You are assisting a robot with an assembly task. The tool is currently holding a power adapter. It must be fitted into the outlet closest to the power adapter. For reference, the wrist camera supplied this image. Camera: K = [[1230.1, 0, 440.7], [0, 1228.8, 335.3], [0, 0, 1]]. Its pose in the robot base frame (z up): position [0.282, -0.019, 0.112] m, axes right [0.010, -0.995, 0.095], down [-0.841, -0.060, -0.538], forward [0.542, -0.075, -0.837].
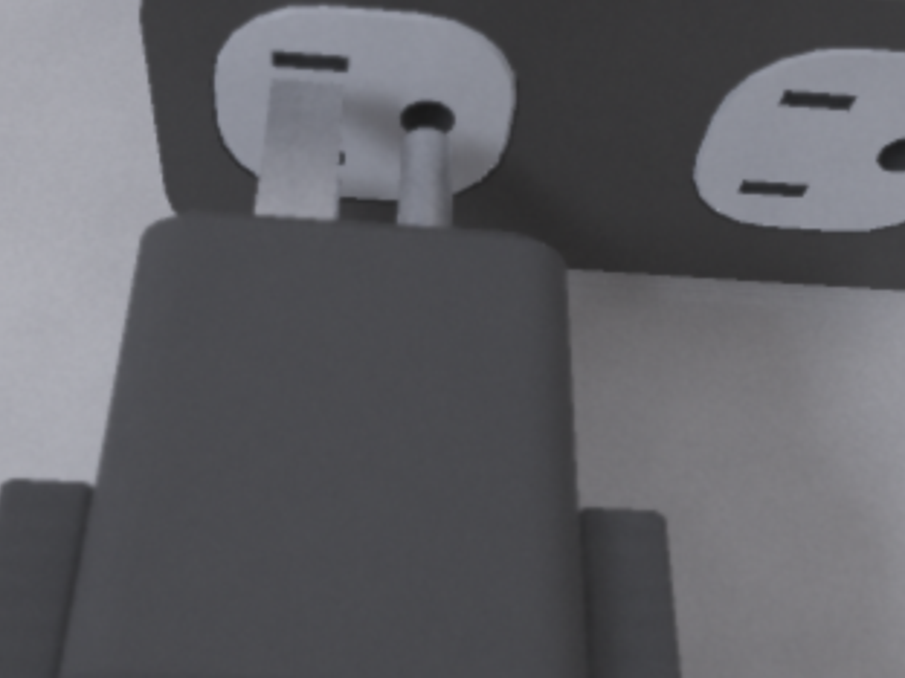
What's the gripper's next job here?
It's lined up and straight, so push it straight in.
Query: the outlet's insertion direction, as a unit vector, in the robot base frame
[1.00, 0.00, 0.00]
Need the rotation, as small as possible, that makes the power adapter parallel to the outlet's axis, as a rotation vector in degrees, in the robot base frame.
[0, 0, 0]
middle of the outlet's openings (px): [365, 115]
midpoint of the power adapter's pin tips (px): [363, 137]
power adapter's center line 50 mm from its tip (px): [329, 672]
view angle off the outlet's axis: 47°
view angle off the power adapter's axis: 48°
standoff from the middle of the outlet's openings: 2.8 mm
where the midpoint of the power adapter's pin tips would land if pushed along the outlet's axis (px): [364, 115]
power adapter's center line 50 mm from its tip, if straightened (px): [331, 673]
